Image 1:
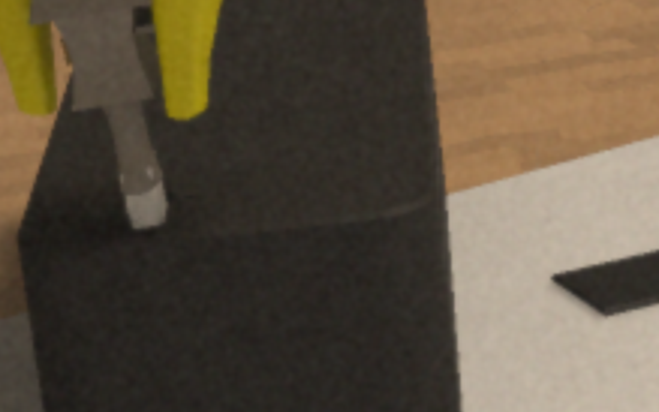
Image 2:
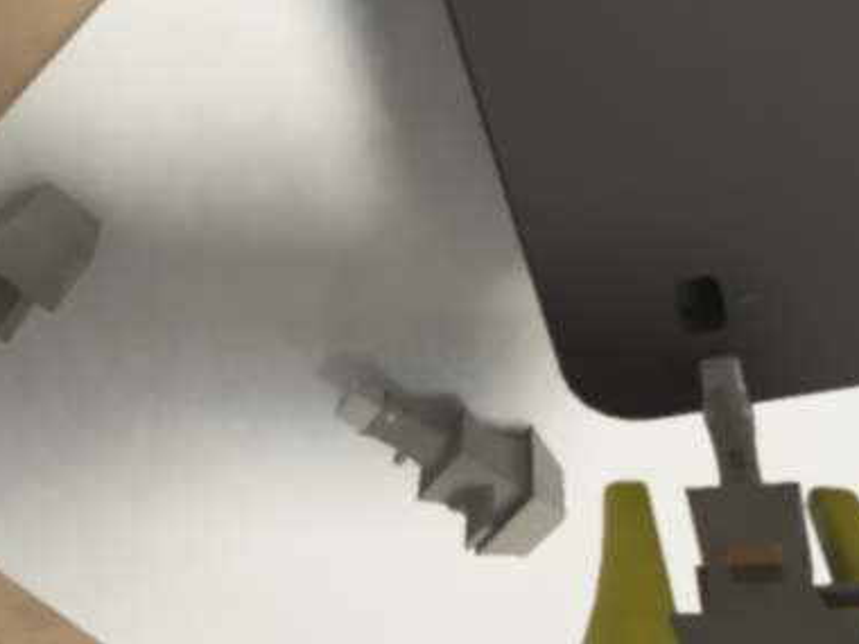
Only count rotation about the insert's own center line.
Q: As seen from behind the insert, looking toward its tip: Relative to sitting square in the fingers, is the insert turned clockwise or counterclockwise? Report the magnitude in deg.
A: counterclockwise, 15 degrees
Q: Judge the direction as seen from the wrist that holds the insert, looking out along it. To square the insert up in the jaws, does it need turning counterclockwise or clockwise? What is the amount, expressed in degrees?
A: clockwise, 15 degrees
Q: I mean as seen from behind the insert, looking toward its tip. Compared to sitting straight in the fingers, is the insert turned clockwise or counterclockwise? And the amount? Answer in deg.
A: counterclockwise, 15 degrees
